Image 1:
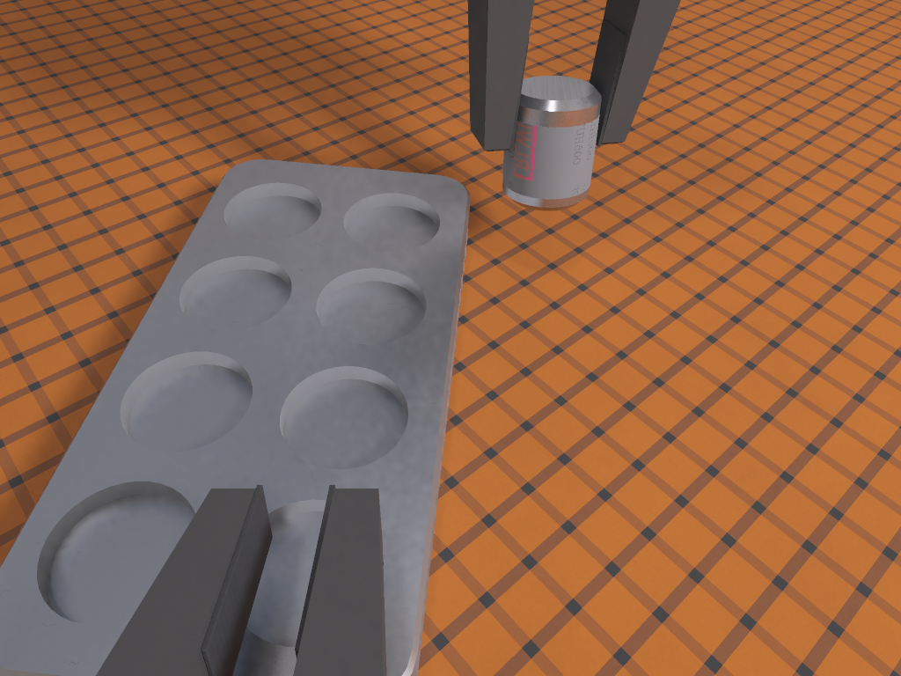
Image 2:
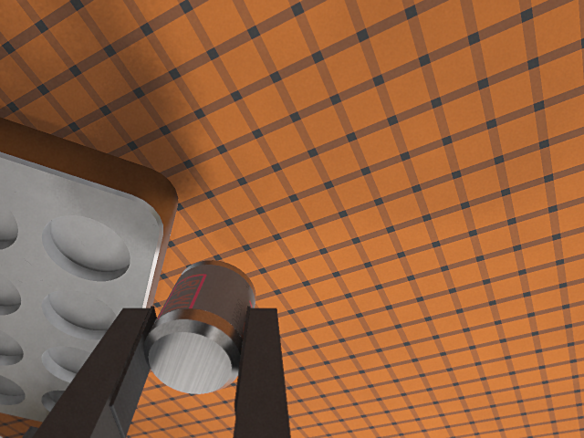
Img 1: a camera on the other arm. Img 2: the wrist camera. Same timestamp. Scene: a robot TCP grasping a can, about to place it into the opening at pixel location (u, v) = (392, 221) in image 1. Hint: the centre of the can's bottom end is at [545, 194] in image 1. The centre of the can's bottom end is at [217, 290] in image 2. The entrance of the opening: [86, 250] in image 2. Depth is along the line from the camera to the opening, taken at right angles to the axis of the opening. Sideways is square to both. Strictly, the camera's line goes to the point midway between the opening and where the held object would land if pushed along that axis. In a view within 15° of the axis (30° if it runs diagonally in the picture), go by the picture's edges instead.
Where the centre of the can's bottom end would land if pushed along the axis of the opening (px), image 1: [540, 217]
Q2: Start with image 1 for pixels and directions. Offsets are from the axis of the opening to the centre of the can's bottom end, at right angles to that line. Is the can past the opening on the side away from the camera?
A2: Yes
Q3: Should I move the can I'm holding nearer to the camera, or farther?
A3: I should move it nearer.
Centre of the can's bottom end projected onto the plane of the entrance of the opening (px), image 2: [222, 272]
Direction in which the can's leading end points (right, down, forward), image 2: [0.06, -0.44, 0.89]
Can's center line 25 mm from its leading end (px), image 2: [195, 350]
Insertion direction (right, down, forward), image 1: [-0.04, 0.68, 0.73]
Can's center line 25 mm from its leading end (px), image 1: [552, 105]
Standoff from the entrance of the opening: 7.9 mm
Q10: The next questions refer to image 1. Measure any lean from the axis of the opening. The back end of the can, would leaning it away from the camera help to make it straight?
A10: No
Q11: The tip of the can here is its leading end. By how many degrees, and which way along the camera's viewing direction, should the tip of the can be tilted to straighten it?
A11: 9° away from the camera
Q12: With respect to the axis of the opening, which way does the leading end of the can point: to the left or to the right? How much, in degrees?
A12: Right, 4 degrees
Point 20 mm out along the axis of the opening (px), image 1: [390, 159]
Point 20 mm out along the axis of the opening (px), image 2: [52, 297]
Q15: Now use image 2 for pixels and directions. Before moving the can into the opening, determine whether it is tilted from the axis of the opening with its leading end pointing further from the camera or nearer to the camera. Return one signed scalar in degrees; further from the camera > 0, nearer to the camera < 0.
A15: +8
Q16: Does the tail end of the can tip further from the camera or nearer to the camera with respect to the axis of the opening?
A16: Nearer
